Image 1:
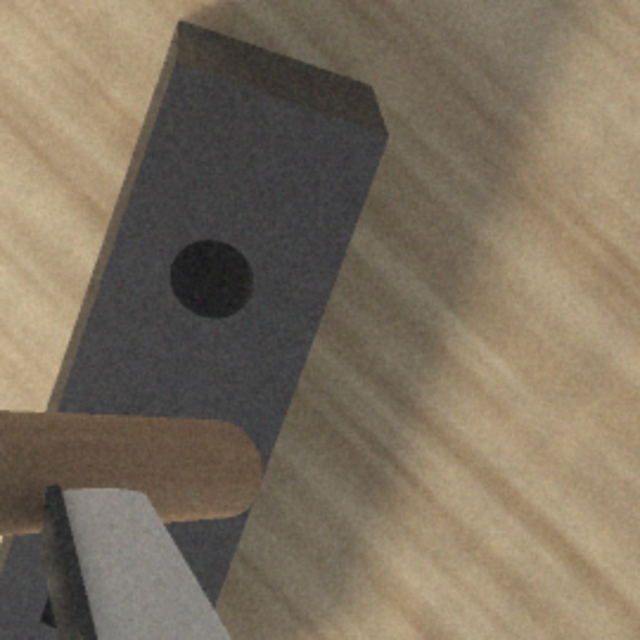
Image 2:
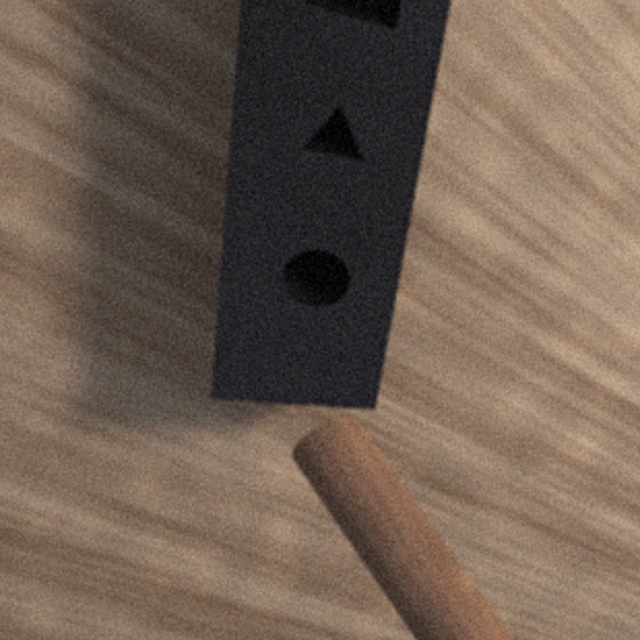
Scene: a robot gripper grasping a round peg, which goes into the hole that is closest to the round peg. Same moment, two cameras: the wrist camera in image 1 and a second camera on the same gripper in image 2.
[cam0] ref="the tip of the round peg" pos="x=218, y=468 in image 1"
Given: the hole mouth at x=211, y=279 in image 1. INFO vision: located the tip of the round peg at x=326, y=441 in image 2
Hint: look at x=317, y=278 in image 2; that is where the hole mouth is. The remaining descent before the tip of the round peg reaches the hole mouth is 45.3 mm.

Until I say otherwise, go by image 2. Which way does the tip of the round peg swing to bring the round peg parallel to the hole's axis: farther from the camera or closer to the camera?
Farther
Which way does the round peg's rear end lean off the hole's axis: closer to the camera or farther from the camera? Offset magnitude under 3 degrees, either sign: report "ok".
Farther
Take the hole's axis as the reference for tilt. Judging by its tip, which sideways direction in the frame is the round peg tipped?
Left
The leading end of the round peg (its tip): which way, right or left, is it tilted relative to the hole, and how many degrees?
Left, 24.9°
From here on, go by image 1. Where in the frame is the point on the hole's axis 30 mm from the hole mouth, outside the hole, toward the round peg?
x=212, y=392
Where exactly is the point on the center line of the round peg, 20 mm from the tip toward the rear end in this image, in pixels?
x=135, y=469
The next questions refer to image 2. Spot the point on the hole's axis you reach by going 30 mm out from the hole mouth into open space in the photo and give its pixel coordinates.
x=325, y=375
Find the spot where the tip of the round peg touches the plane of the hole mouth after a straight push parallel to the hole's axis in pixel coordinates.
x=313, y=278
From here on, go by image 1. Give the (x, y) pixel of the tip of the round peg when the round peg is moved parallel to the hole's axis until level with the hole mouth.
x=215, y=279
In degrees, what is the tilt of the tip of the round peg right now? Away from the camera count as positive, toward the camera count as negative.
+26.7°
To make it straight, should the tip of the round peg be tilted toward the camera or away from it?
The tip should be tilted 26.7° toward the camera.
